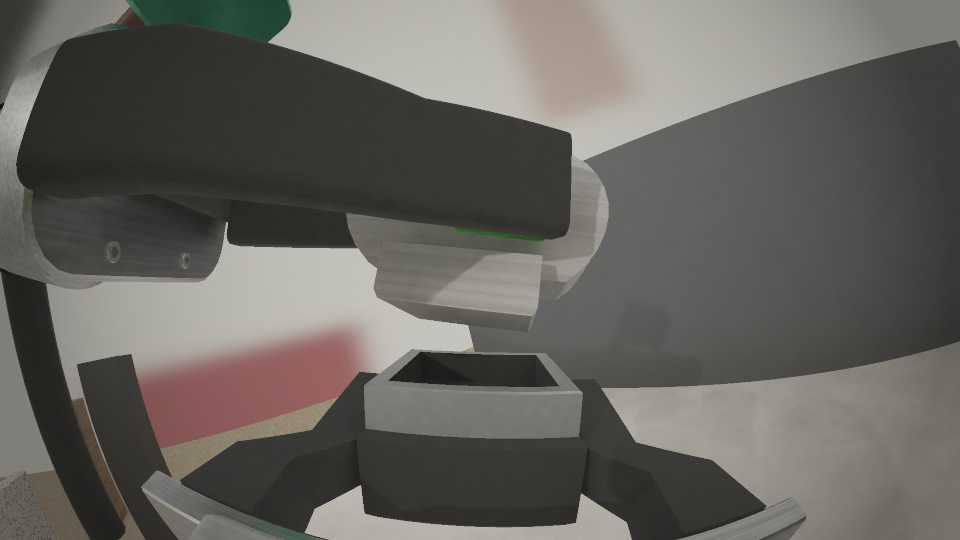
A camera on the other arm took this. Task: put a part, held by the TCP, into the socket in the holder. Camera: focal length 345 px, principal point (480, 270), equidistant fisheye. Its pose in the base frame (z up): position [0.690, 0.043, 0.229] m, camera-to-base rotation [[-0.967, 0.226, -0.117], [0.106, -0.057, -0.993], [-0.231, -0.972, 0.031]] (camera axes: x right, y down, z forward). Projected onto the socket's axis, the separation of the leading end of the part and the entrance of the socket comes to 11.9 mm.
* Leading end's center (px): (463, 318)
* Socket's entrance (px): (475, 366)
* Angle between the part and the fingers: 96°
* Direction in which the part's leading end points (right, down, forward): [-0.13, 0.96, -0.26]
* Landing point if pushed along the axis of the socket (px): (462, 369)

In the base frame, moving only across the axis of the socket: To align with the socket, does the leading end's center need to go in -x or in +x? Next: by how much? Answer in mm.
-x, 3.3 mm

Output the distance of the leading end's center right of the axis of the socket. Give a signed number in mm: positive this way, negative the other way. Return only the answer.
-3.2

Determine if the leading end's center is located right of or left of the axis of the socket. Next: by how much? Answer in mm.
Left, 3.2 mm

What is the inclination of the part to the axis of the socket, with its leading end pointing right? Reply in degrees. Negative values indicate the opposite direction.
-6

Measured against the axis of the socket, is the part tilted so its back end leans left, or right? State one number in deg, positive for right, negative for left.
6

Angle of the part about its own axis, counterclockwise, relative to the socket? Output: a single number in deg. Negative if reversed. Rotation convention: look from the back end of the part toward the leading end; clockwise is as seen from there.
-6

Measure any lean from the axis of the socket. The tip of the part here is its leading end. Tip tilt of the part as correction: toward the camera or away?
As correction, the tip should be tilted 12° away from the camera.

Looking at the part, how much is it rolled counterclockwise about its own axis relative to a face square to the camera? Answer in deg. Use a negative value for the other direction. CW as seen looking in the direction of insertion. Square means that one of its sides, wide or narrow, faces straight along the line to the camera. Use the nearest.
-10

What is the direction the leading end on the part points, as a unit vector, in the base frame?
[0.37, 0.19, -0.91]

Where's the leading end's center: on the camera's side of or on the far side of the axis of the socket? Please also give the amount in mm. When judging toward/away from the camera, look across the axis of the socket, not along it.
Camera's side, 2.8 mm

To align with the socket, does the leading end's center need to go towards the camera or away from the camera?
Away

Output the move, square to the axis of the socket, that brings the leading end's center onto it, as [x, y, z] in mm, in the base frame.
[-3.3, -2.5, -0.9]

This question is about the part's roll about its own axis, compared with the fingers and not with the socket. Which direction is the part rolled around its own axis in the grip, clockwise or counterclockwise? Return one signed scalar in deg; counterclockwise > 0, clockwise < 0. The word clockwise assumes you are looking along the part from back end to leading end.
-22
